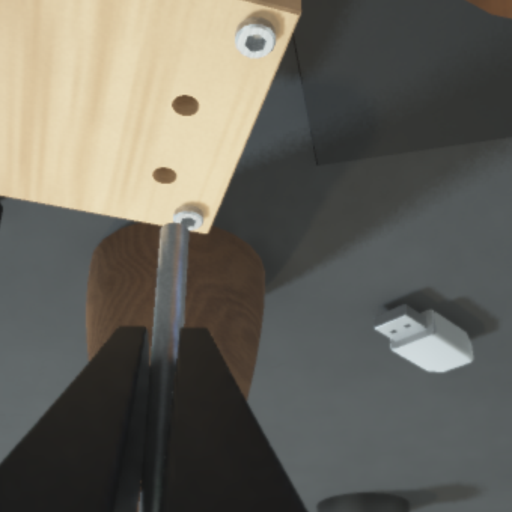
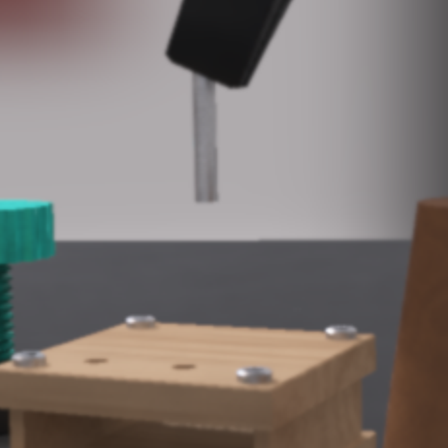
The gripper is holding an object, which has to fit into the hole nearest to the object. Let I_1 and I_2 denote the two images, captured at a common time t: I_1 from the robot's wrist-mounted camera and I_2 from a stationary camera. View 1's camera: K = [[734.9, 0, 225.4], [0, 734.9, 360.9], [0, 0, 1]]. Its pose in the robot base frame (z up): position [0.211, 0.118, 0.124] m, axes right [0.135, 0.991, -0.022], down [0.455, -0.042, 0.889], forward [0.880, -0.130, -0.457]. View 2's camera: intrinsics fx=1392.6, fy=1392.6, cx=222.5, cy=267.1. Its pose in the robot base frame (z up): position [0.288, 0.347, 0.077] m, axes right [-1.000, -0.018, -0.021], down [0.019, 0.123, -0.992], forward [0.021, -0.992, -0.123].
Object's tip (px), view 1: (174, 231)
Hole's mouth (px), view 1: (185, 105)
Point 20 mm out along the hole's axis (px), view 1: (179, 197)
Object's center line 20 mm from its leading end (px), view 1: (166, 351)
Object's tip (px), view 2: (206, 201)
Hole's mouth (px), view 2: (184, 366)
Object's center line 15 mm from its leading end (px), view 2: (204, 117)
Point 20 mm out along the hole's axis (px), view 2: (181, 258)
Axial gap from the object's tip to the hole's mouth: 30.4 mm
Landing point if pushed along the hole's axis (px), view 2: (210, 367)
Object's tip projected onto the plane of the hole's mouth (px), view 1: (184, 83)

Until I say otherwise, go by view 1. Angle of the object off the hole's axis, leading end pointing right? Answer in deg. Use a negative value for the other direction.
0

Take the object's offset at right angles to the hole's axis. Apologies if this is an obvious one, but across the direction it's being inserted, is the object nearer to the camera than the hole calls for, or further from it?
nearer

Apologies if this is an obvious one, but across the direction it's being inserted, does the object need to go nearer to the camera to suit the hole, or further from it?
further
